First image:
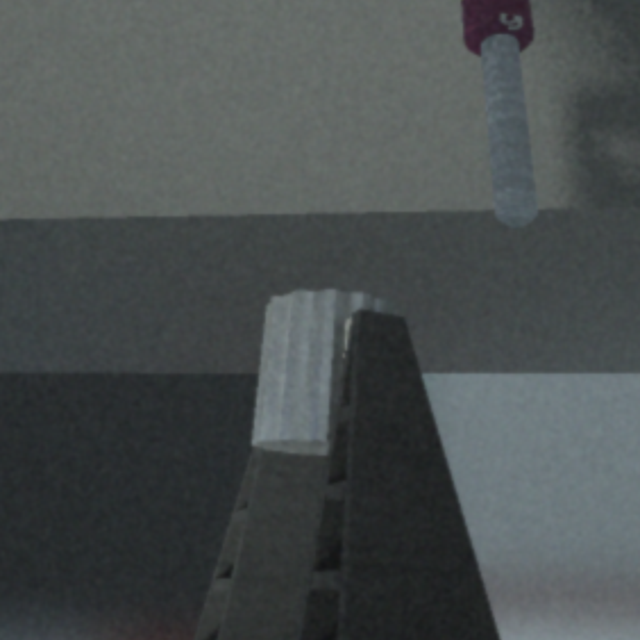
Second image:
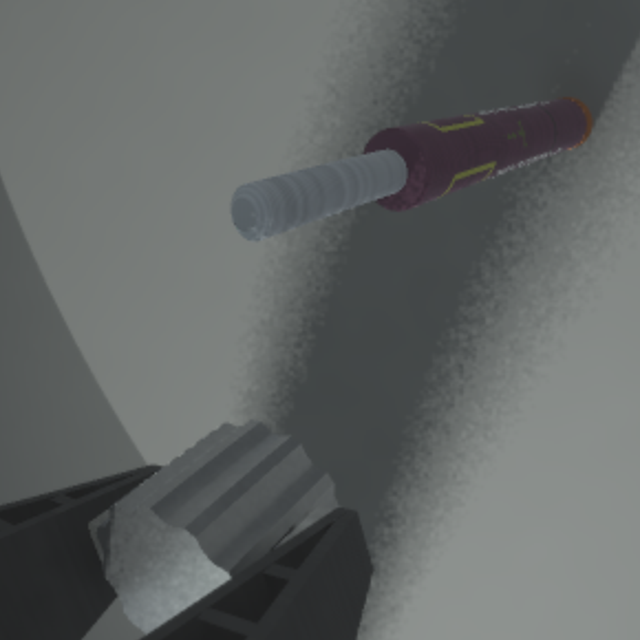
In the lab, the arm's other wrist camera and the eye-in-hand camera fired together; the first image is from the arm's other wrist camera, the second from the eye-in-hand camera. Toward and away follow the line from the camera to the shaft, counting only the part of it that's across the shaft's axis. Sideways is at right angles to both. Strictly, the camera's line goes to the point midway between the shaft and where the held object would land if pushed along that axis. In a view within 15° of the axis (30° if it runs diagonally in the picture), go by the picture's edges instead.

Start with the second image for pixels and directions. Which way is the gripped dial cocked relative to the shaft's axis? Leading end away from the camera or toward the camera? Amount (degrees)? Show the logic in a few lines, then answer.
Leading end at [272, 503]
20 mm back along its center line: [176, 598]
If it were straight, that would be at [169, 597]
The difference has a component of 5.6 px toward the camera
At about 4.84 px/mm, that's 5.6 / 4.84 = 1.2 mm
Its tail end leans asin(1.2 / 20) = 3° that way, so its leading end points away from the camera
Answer: Away, 3°
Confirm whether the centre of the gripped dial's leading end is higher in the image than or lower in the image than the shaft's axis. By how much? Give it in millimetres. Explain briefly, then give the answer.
Leading end at [272, 503], shaft at [243, 215]
Gap along the axis ≈ 17.4 mm
Pushed straight on, it lands at [345, 440]
Its miss has a component of 248.0 px down in the image
Scale that way ≈ 7.84 px/mm
Offset = 248.0 / 7.84 = 31.6 mm
Answer: Lower, 31.6 mm
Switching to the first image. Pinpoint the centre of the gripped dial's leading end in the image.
[333, 308]
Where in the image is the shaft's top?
[517, 221]
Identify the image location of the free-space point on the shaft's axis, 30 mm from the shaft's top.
[535, 402]
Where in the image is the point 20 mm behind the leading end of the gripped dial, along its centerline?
[324, 446]
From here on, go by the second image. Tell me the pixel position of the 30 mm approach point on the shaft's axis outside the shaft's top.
[71, 272]
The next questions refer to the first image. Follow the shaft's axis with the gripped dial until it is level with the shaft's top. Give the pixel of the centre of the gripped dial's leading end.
[337, 209]
